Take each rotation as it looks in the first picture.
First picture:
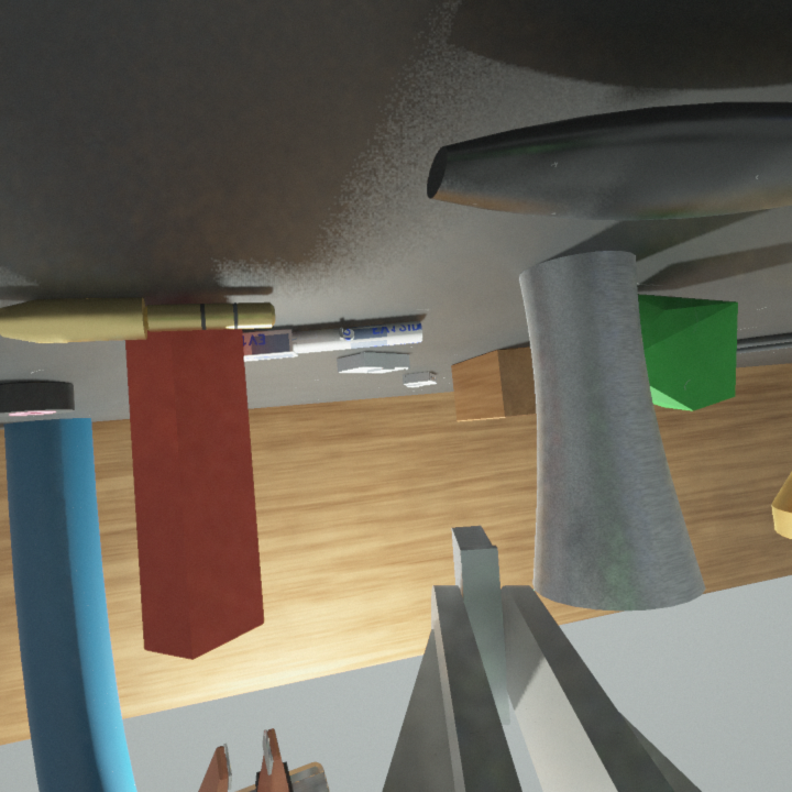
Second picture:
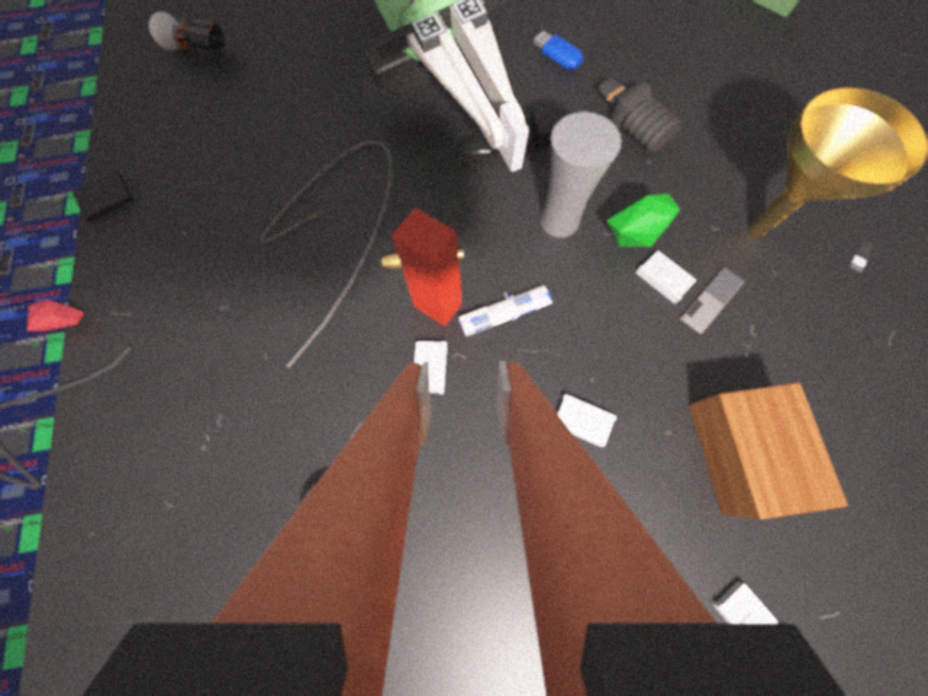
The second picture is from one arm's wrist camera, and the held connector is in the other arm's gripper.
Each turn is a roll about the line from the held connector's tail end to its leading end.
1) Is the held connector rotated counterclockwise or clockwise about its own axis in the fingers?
counterclockwise
